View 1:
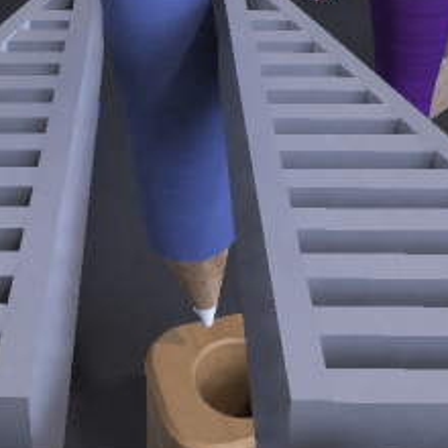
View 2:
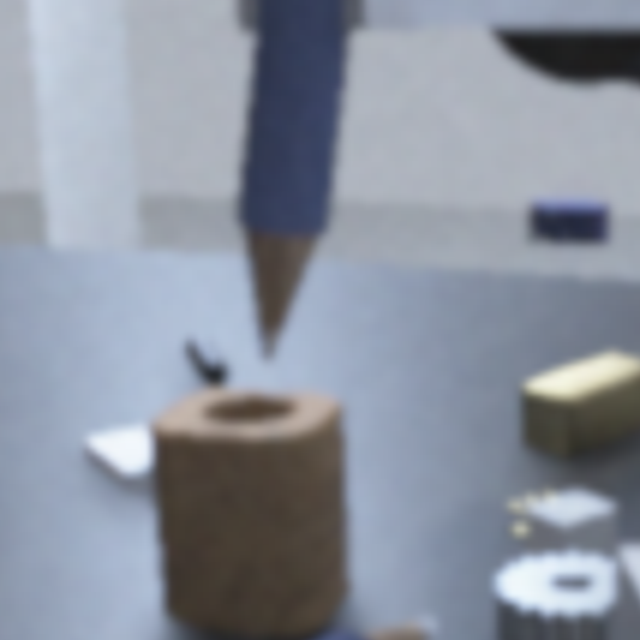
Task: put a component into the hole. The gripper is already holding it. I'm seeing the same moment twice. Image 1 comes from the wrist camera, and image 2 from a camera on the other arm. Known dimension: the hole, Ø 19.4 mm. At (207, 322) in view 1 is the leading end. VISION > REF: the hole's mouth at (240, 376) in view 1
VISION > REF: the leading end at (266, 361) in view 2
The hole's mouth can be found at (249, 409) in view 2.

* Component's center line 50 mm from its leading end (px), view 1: (178, 137)
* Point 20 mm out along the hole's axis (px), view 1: (243, 301)
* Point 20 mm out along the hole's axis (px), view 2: (243, 317)
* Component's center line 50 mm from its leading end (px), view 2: (293, 118)
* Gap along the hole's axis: 11.9 mm
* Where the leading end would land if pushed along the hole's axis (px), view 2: (269, 417)
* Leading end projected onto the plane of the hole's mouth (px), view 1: (207, 366)

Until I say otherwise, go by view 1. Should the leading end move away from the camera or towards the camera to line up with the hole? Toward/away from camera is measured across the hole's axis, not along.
Towards

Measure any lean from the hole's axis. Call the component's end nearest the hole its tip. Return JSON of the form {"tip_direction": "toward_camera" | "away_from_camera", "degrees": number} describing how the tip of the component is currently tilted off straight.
{"tip_direction": "away_from_camera", "degrees": 7}

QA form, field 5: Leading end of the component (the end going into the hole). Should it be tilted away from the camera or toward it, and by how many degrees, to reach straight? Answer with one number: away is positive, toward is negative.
-7°

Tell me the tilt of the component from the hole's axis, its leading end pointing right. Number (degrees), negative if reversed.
7

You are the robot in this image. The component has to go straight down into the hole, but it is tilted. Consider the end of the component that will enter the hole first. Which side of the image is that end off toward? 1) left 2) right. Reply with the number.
2

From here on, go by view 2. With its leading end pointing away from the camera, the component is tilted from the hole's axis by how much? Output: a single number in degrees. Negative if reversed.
0
